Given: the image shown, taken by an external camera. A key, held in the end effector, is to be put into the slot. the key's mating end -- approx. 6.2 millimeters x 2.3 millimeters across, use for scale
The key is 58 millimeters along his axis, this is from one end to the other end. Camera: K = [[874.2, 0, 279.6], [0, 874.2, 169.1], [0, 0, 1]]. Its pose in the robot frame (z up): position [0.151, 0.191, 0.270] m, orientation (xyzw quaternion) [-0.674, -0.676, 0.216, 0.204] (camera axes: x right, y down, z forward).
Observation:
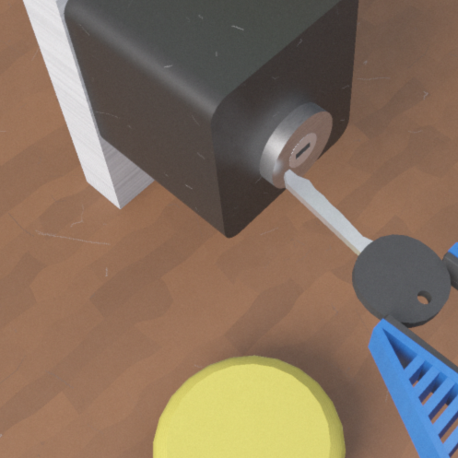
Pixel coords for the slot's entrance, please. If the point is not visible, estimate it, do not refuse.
(302, 150)

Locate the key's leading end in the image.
(286, 173)

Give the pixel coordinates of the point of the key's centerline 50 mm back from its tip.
(414, 292)

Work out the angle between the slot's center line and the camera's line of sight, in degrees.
67.5°

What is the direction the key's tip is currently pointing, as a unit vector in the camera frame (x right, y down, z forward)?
[-0.69, -0.65, 0.32]

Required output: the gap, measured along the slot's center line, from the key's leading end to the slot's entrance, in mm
1.4 mm

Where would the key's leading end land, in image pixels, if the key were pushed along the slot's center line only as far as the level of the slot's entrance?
(283, 170)

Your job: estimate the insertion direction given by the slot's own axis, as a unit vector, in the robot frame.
[-0.66, -0.75, 0.00]

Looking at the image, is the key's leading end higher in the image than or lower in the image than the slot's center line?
Lower

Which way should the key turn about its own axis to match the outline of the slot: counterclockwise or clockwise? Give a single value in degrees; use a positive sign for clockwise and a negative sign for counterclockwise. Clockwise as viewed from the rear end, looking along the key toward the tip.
-6.8

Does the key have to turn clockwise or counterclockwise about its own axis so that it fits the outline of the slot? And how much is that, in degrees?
Counterclockwise, 6.8°

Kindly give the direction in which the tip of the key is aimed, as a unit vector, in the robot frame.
[-0.71, -0.70, 0.11]

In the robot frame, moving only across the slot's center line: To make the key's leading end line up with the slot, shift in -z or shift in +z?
+z

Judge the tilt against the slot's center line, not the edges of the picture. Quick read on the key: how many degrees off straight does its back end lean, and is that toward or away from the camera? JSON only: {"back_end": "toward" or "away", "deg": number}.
{"back_end": "away", "deg": 4.0}

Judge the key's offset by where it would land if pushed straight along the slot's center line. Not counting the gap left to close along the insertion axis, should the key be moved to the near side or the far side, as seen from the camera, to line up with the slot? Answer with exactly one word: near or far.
far

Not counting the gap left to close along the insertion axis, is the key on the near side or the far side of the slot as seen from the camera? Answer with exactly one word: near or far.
near

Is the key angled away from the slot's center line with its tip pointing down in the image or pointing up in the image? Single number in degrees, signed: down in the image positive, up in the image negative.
-6.4
